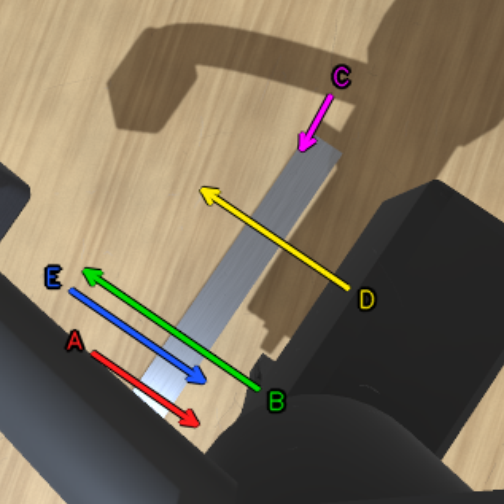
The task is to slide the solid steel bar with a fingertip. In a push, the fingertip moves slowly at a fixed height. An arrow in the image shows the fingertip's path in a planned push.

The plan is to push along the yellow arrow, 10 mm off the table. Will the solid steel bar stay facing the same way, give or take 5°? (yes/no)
no
